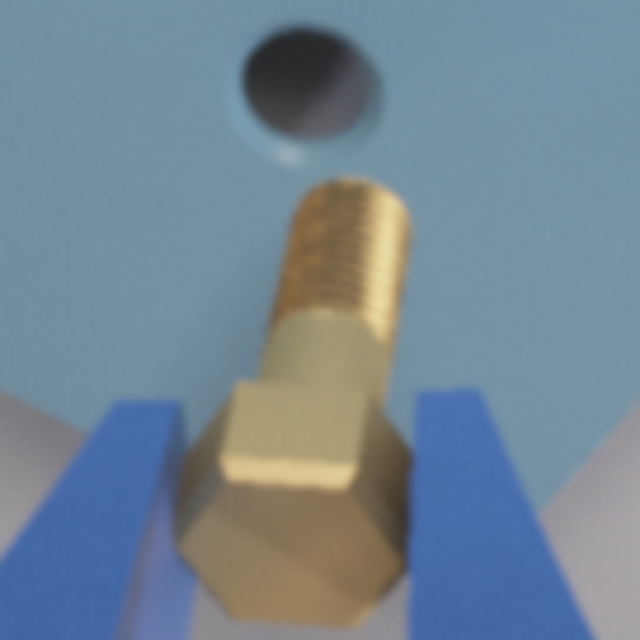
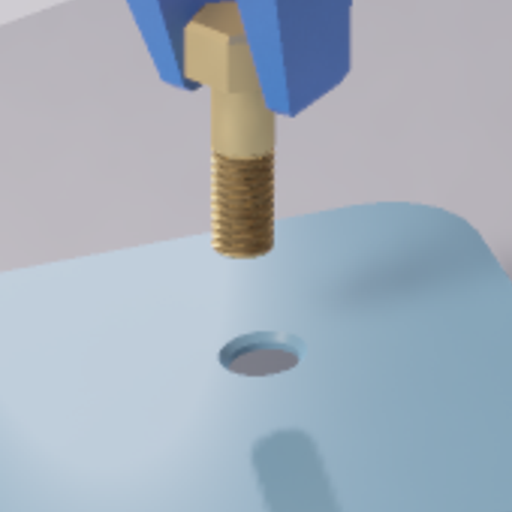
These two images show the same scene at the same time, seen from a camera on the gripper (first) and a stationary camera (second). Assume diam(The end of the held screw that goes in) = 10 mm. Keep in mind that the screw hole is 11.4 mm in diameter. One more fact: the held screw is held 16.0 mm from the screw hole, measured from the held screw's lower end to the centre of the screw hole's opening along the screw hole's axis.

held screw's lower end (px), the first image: (352, 224)
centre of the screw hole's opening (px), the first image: (303, 95)
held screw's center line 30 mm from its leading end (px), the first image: (305, 472)
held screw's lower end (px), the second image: (242, 246)
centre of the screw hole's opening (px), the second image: (263, 353)
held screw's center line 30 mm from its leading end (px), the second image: (243, 69)
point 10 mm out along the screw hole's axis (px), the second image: (256, 298)
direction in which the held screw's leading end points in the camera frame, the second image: [-0.08, 0.90, 0.43]
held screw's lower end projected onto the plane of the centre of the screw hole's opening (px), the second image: (252, 334)
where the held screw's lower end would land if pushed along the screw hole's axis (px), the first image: (366, 131)
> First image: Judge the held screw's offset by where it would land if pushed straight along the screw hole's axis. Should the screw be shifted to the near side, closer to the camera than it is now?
Yes
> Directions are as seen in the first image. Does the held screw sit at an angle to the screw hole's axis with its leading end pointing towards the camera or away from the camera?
towards
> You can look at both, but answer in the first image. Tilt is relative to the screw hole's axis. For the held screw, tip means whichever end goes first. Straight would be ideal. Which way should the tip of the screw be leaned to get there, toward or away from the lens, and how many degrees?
Away from the lens, 6°
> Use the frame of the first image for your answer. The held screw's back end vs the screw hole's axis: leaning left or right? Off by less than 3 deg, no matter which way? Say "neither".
neither
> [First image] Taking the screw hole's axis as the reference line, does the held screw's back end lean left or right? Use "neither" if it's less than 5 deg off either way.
neither
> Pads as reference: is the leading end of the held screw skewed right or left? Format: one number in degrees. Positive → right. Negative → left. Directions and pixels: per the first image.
+5
